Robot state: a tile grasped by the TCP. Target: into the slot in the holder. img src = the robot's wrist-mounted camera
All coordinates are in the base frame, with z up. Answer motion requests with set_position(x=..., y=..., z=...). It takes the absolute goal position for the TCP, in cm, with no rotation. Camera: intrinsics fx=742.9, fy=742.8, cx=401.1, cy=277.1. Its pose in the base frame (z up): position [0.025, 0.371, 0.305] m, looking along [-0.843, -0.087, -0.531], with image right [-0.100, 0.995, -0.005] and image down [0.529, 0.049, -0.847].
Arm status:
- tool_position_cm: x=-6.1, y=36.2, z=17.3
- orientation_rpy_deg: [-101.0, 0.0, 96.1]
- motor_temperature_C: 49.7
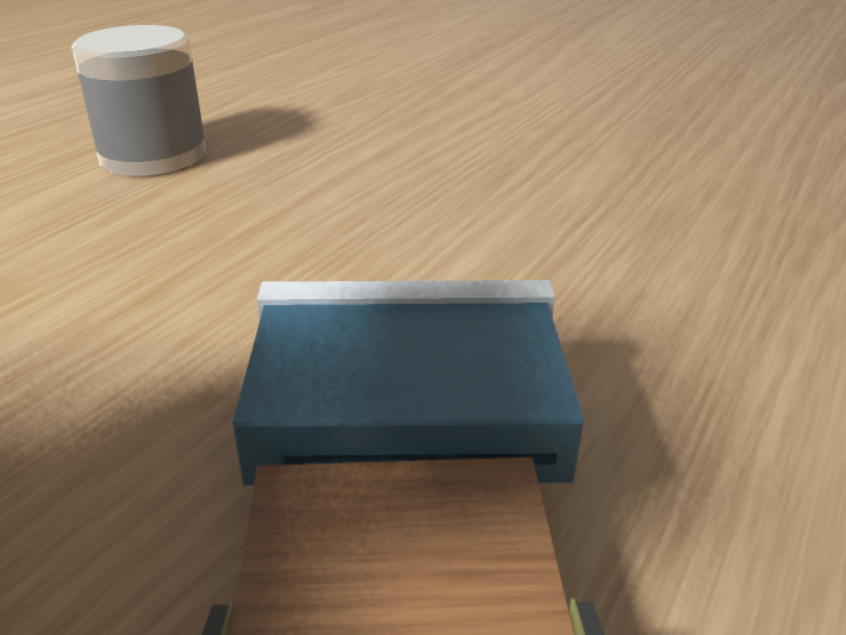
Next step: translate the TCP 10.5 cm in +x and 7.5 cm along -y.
set_position(x=4.4, y=28.7, z=17.3)
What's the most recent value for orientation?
[-101.0, 0.0, 96.1]
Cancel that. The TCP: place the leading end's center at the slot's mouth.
set_position(x=-6.4, y=36.8, z=17.2)
